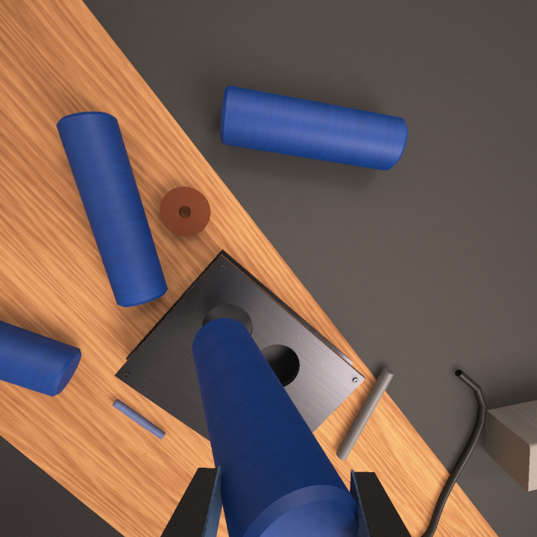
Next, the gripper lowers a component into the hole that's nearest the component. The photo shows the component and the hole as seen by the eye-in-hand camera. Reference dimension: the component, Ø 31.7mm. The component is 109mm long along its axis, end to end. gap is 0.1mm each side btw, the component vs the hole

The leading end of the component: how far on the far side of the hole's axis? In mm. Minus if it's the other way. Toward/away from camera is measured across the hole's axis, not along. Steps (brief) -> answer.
Tip at [221, 343], hole at [227, 328]
Gap along the axis ≈ 28.2 mm
Pushed straight in, it lands at [222, 324]
Its miss has a component of 3.4 px to the near side
Scale that way ≈ 1.49 px/mm
Offset = 3.4 / 1.49 = 2.3 mm
So: -2.3

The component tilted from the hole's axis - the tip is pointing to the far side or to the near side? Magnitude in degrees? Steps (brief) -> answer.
Tip at [221, 343]
50 mm back along its center line: [243, 398]
If it were straight, that would be at [218, 398]
The difference has a component of 1.9 px to the far side
At about 2.28 px/mm, that's 1.9 / 2.28 = 0.8 mm
Its rear end leans asin(0.8 / 50) = 1° that way, so its tip points to the near side
So: Near side, 1°

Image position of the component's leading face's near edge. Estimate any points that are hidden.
[222, 320]

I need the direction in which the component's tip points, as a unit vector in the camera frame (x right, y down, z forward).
[-0.30, -0.22, 0.93]

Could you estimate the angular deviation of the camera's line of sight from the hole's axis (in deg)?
22°

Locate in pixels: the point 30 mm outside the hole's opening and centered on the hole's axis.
[227, 349]

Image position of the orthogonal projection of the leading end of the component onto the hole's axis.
[227, 347]
